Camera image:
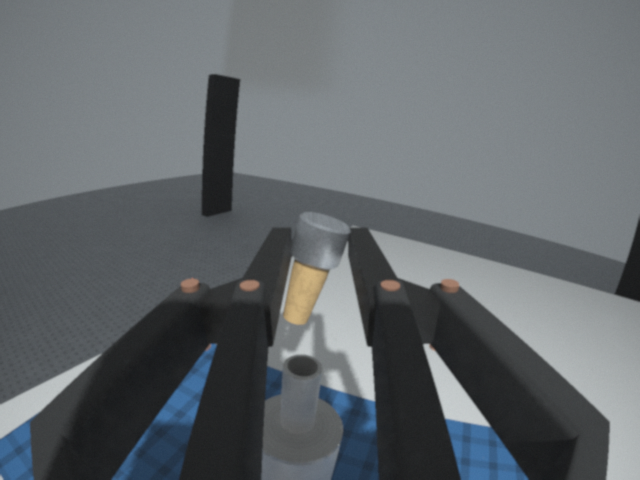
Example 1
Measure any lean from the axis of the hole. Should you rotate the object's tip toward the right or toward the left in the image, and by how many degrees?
Toward the right, 11°
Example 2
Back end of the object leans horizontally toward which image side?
Right
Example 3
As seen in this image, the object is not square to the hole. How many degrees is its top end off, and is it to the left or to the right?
11 degrees, to the right
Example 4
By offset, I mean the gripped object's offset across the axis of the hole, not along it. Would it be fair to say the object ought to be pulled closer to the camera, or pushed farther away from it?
pushed
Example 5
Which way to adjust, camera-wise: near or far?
Far.
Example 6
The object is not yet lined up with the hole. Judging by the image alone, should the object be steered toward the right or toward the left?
Toward the right
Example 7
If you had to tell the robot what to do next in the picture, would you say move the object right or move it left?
I'd say move it right.
